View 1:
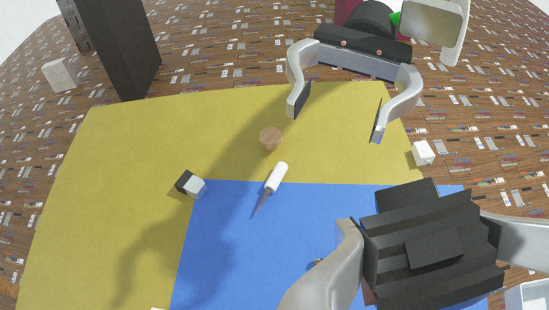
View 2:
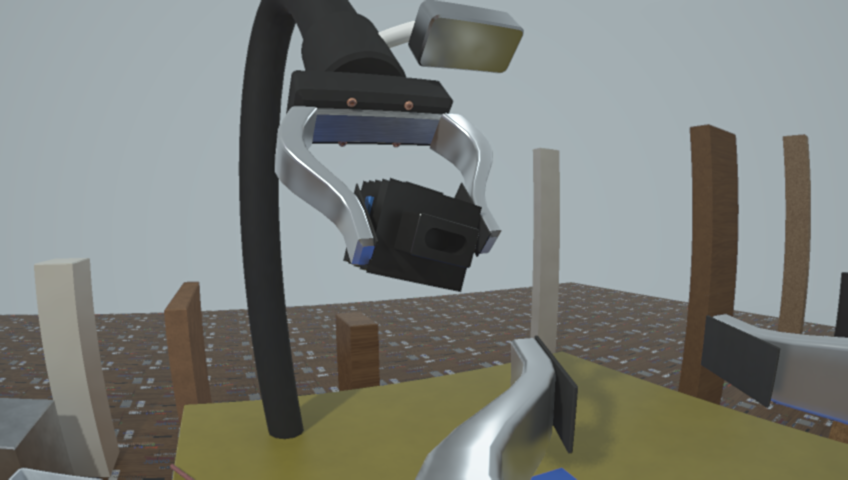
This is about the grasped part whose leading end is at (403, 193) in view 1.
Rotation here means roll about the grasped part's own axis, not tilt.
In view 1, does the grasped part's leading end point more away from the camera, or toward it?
away
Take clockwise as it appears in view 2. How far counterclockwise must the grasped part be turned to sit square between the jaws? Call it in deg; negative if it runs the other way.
17
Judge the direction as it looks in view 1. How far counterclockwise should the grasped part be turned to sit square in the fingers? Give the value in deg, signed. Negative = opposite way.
-17
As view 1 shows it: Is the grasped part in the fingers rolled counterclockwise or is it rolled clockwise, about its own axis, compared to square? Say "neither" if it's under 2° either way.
counterclockwise
